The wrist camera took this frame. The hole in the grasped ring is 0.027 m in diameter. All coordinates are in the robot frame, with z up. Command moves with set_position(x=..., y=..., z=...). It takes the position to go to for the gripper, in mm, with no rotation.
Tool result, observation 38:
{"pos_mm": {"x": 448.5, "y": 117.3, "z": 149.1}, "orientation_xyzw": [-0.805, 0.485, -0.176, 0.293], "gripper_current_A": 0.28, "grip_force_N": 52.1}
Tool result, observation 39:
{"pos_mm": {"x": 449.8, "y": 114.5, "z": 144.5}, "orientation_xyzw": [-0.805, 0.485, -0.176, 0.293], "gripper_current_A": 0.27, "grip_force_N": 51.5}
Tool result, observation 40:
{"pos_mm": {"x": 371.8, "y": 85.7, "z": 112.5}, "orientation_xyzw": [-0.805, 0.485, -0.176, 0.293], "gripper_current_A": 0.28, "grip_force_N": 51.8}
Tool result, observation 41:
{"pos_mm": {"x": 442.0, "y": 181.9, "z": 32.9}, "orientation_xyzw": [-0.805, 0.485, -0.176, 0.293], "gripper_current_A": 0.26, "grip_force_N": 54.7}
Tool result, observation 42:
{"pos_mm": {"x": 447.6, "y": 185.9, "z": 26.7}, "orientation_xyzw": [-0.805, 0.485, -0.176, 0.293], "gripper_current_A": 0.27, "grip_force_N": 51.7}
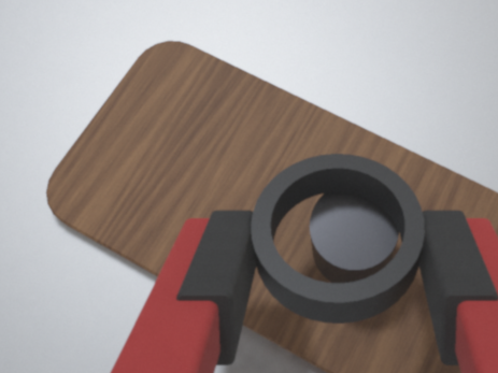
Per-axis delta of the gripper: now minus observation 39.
{"x": -2.2, "y": 71.4, "z": -117.8}

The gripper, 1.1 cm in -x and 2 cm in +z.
set_position(x=436.6, y=185.9, z=46.7)
